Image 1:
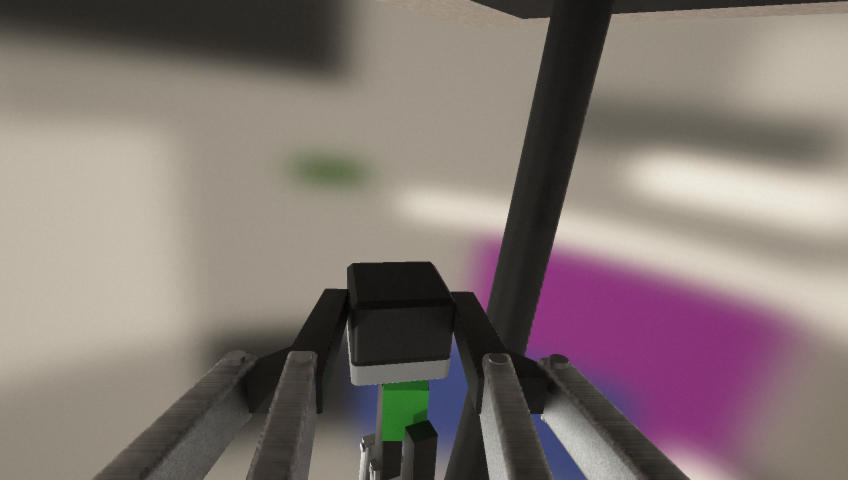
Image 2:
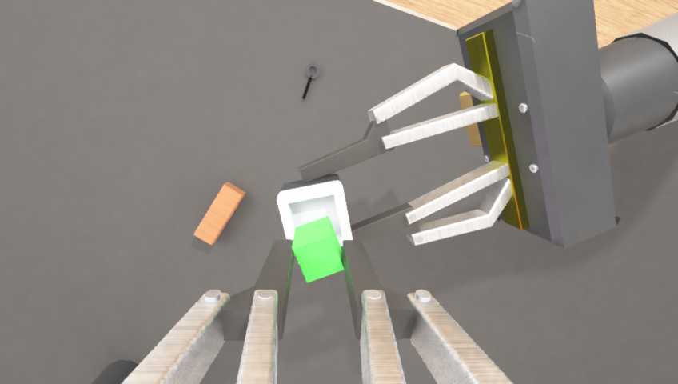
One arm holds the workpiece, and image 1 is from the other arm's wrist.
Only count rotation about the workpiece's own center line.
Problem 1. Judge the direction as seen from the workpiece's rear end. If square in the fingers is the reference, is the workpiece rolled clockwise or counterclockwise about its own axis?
Counterclockwise
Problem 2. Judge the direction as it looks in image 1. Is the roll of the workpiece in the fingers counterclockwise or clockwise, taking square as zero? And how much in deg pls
Clockwise, 22°
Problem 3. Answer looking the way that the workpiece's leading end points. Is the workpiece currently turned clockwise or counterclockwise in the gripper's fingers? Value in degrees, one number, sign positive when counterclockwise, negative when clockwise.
22
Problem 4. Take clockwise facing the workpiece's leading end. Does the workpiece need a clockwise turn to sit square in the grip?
No
